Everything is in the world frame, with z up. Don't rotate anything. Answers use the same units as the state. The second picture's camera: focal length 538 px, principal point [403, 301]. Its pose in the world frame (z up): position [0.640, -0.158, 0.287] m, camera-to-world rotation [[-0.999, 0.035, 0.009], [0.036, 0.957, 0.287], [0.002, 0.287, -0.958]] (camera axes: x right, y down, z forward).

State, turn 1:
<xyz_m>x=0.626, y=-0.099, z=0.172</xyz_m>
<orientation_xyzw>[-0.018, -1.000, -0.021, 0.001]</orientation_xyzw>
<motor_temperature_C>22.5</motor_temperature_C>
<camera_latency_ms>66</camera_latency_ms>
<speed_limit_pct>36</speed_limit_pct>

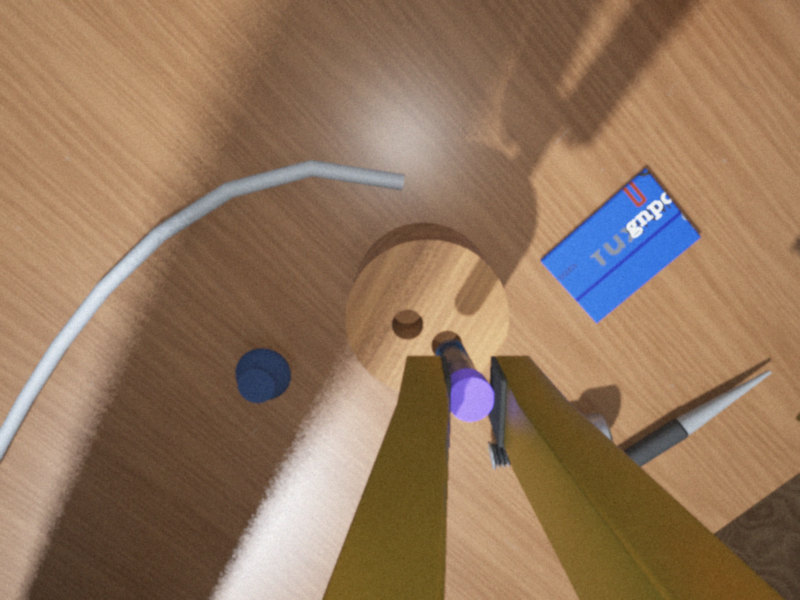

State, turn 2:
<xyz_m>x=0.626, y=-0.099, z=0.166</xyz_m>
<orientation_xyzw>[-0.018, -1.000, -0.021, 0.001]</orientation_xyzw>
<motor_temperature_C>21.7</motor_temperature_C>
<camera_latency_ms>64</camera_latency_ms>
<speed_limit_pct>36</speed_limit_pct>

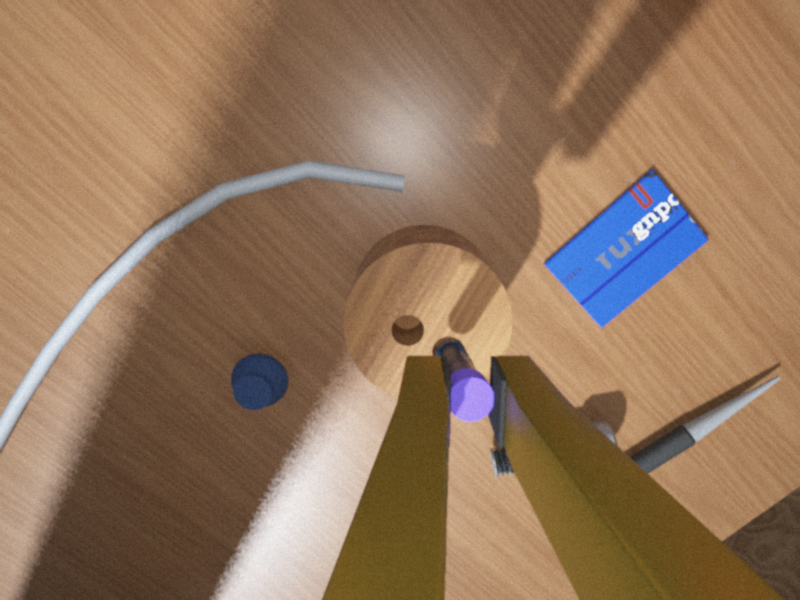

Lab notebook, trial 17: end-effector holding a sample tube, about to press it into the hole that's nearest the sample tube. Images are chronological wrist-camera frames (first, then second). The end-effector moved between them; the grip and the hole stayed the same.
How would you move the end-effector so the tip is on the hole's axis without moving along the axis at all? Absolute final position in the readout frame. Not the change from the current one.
x=0.626, y=-0.096, z=0.166

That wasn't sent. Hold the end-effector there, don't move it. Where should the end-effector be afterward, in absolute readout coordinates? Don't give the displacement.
x=0.626, y=-0.099, z=0.166
